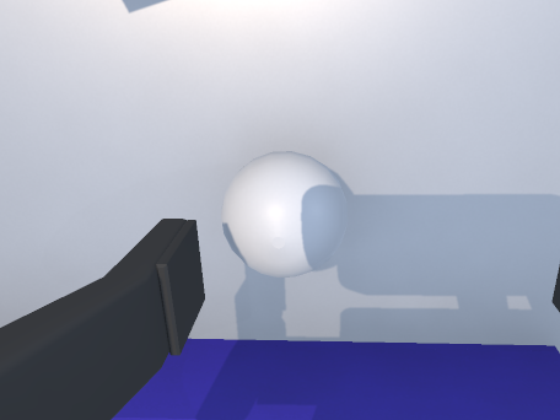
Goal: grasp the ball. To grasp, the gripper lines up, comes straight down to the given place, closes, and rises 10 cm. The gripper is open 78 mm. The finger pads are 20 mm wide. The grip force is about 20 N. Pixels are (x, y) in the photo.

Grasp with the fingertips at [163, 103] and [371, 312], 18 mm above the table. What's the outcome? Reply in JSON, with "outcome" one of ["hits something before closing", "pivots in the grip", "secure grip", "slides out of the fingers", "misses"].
{"outcome": "secure grip"}
